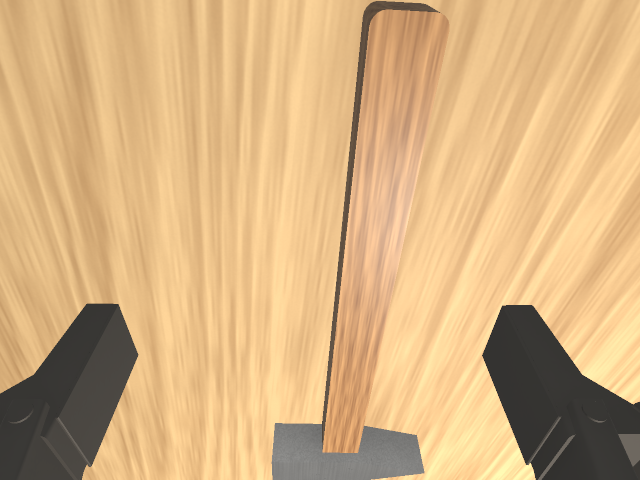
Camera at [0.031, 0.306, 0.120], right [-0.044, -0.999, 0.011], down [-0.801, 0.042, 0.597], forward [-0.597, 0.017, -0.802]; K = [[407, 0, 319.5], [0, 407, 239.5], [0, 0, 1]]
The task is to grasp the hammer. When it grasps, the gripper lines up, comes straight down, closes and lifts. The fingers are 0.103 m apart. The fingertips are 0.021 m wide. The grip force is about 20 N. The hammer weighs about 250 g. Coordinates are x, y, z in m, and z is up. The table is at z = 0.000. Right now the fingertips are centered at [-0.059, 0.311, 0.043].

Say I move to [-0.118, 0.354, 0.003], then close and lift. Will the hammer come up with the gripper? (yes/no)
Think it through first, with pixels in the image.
Open fingertips: [109, 353] and [338, 353]
Their height above the table: 0.003 m
Way in: a finger hits the hammer at [339, 391].
Answer: no
